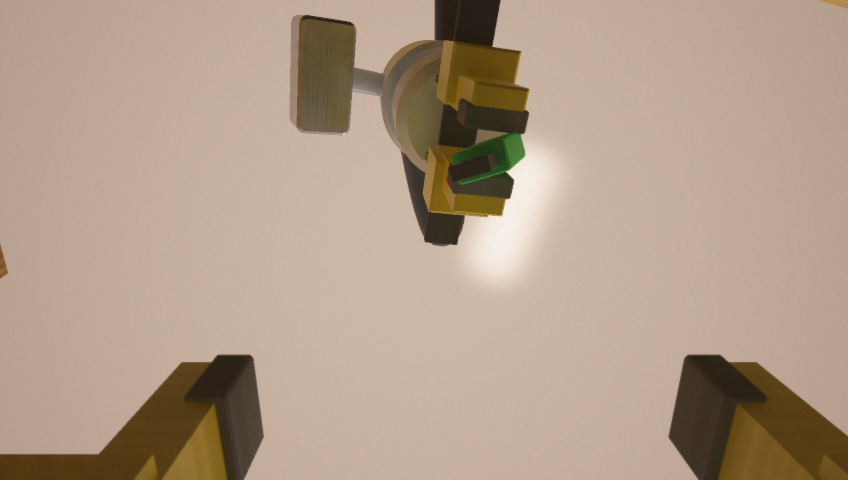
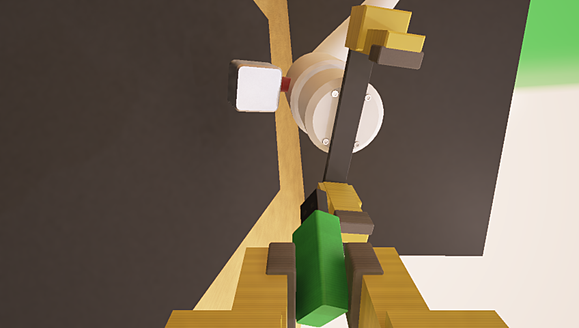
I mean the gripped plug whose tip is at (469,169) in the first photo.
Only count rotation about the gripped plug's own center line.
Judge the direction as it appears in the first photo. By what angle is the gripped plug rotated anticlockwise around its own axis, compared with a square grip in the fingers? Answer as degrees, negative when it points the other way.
29
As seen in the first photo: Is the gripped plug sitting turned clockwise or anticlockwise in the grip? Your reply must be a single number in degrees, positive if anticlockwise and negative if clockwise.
29
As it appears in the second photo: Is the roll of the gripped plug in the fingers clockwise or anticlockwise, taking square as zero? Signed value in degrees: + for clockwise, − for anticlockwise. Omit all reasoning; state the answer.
29
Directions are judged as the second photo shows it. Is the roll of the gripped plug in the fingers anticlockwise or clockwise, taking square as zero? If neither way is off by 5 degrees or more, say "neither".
Clockwise
